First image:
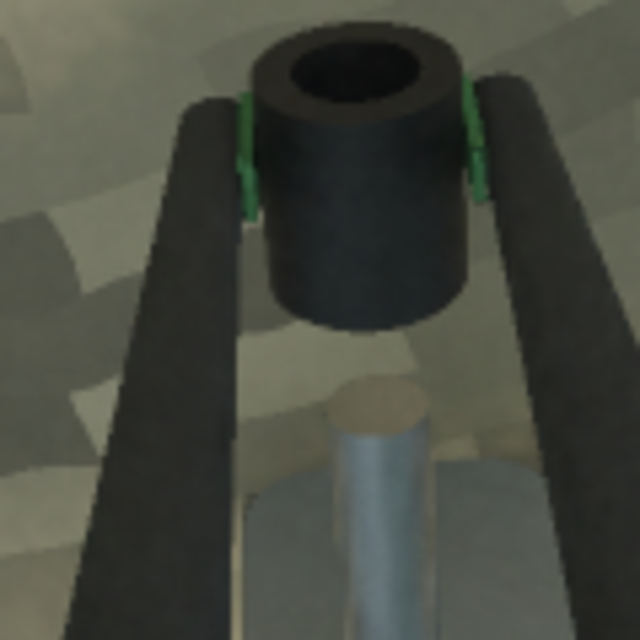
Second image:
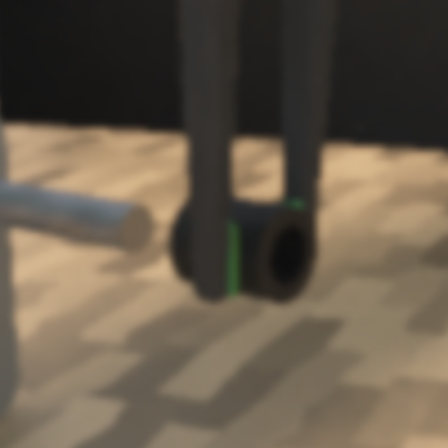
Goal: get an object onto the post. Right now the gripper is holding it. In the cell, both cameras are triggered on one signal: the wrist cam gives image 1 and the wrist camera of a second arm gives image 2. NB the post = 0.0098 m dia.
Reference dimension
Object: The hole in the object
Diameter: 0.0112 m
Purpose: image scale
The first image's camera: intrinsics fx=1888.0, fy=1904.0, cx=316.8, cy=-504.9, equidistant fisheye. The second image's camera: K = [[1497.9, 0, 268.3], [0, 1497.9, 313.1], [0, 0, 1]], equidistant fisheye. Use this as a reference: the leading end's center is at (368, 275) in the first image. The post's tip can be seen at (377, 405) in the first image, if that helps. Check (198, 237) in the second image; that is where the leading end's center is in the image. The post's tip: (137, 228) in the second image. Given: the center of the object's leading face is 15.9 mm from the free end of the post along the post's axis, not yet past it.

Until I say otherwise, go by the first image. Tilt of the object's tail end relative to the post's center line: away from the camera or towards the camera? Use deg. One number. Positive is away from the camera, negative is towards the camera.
0.1
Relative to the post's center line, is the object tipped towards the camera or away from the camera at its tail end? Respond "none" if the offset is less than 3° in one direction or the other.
none
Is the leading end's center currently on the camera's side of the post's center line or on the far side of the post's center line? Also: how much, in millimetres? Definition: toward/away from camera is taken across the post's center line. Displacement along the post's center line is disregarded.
Camera's side, 0.6 mm
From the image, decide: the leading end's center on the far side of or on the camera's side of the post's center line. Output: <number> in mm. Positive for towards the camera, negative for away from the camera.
0.6
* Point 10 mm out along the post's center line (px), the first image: (372, 322)
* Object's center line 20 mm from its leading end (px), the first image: (356, 86)
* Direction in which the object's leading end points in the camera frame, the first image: [0.06, 0.98, 0.20]
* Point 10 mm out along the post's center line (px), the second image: (175, 236)
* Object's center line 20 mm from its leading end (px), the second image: (281, 254)
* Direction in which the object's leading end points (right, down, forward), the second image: [-0.79, -0.18, 0.59]
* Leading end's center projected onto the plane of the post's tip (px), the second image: (137, 226)
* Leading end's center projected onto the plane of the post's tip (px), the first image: (377, 409)
